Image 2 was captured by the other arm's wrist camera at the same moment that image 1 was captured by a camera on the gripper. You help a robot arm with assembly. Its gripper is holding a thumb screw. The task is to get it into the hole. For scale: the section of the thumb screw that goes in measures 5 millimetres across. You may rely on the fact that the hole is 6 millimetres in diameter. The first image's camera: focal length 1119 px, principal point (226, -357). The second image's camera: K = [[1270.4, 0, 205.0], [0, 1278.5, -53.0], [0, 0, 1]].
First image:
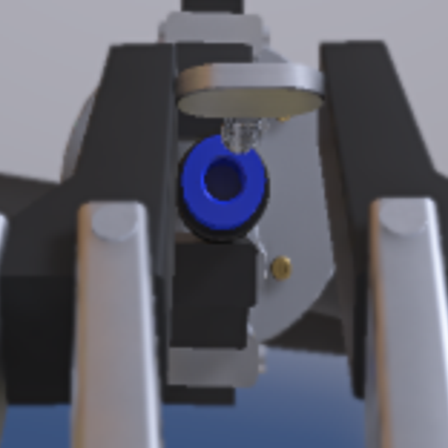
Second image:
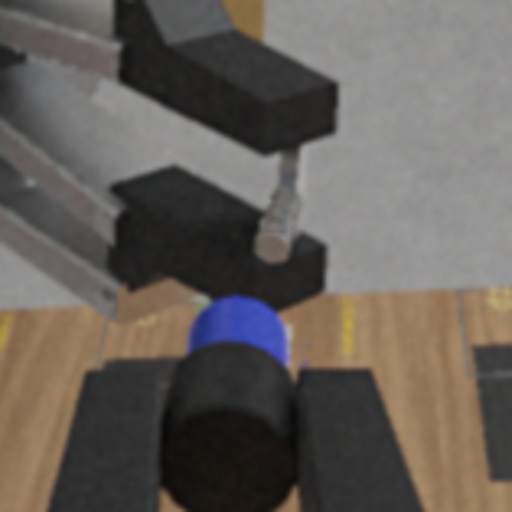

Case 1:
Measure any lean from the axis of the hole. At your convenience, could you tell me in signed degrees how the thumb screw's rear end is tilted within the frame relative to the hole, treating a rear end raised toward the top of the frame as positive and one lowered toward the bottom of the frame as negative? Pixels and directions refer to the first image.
+7°
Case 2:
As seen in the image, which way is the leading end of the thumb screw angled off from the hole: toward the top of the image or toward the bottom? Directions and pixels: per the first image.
bottom
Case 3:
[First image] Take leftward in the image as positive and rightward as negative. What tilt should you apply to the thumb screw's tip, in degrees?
-2°
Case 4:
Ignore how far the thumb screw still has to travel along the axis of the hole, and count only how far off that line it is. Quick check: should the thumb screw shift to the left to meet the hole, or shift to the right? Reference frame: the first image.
It should shift to the left.
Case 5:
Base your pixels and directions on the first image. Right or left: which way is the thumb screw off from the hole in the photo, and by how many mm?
Right, 2 mm
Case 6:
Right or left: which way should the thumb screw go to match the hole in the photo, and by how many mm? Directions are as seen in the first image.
Left, 2 mm
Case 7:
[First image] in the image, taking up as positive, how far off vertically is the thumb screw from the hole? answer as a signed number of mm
+4 mm
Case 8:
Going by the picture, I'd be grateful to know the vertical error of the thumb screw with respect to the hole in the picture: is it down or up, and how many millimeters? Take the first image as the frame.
Up, 4 mm
